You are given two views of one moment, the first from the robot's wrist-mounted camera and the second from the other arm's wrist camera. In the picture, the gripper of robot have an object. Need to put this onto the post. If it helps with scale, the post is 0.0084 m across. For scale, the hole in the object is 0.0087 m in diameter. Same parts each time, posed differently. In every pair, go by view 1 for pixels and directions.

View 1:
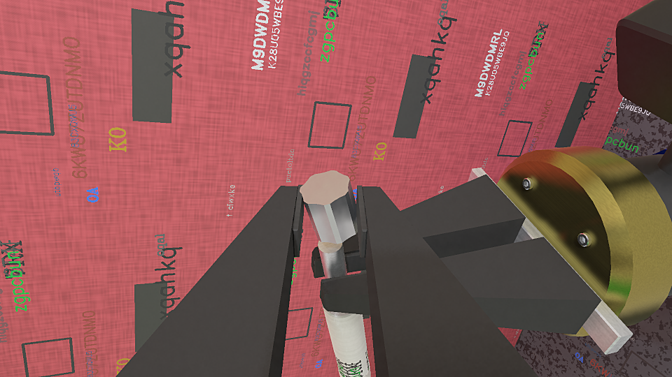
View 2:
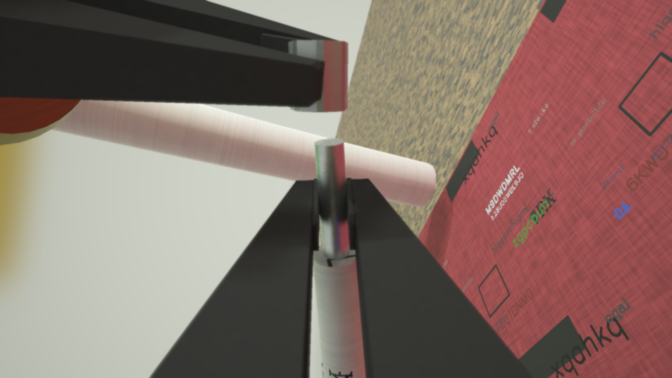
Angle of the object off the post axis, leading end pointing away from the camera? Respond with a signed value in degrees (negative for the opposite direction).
-3
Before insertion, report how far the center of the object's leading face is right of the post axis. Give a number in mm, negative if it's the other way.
3
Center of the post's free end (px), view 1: (330, 243)

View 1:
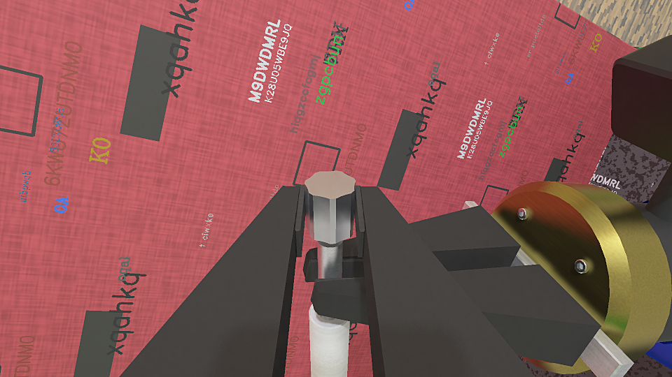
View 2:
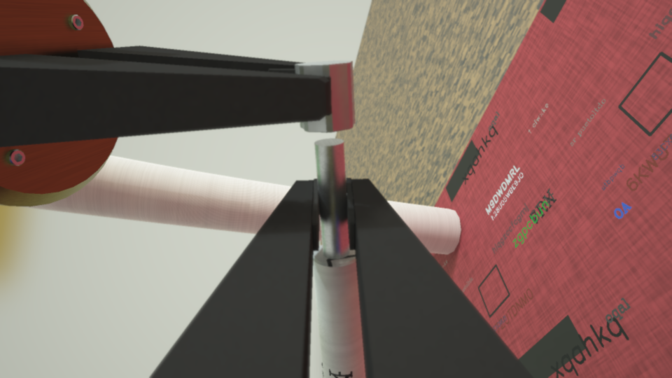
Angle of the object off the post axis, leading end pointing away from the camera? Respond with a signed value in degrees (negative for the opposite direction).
0
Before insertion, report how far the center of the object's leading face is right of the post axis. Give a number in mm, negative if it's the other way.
0
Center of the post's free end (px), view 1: (330, 238)
